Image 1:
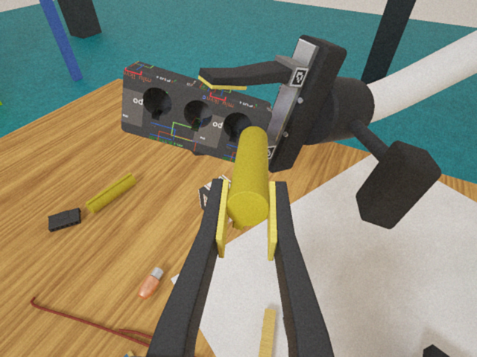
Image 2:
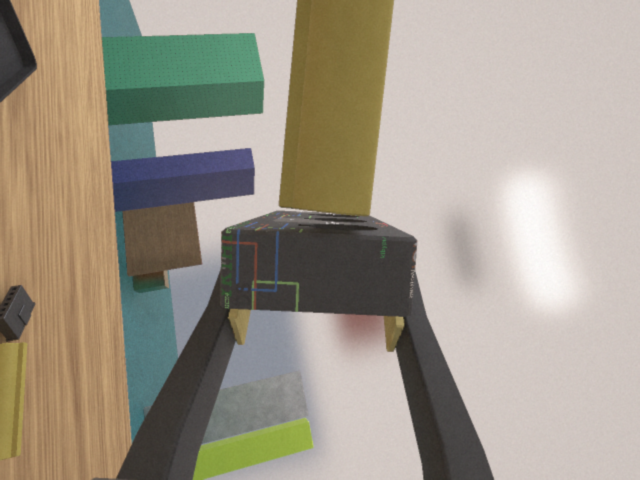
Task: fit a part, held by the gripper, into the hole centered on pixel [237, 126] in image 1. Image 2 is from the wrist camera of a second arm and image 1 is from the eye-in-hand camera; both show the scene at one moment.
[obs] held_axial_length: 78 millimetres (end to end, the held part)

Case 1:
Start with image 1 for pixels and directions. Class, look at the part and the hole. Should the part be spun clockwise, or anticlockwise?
anticlockwise
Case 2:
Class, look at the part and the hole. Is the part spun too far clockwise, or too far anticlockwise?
clockwise
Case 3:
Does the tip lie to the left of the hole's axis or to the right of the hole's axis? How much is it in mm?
right, 11.8 mm
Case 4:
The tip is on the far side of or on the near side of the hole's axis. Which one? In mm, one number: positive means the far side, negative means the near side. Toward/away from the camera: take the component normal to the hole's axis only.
+6.5
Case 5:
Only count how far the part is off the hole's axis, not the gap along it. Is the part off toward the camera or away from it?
away
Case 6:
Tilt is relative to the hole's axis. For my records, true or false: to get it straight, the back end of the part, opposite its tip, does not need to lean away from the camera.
False
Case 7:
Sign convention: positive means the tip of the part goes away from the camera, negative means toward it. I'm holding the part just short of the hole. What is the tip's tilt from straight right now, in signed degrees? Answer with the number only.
4
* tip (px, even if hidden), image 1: (253, 139)
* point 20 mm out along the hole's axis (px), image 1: (235, 139)
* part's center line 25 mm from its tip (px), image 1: (252, 155)
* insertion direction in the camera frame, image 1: [0.06, -0.57, 0.82]
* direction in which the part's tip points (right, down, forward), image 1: [0.08, -0.51, 0.85]
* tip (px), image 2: (330, 212)
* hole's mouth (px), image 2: (343, 226)
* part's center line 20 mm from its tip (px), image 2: (339, 128)
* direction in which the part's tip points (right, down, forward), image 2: [-0.10, 0.99, 0.09]
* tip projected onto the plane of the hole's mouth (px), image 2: (329, 230)
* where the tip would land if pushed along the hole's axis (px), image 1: (253, 136)
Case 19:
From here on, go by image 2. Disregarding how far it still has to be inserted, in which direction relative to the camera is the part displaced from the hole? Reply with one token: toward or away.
toward
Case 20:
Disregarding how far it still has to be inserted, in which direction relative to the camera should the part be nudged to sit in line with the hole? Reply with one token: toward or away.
away
